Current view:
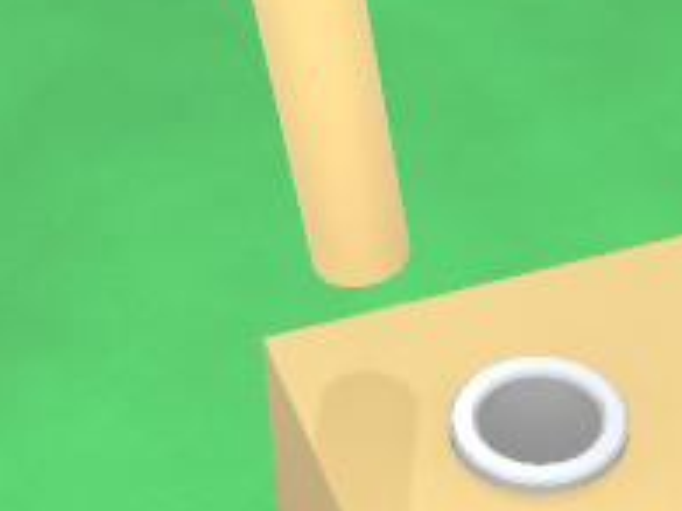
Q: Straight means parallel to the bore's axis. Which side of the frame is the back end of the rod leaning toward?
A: Left
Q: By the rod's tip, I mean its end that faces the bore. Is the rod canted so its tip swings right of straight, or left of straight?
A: Right
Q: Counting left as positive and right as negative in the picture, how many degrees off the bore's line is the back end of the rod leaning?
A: 7°
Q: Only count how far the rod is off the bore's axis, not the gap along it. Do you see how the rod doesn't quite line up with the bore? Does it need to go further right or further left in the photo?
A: It needs to go further right.
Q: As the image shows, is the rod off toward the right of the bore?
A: No
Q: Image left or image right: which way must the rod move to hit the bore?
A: Image right
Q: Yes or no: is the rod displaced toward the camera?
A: No
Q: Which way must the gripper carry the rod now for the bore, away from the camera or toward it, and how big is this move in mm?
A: Toward the camera, 13.3 mm.
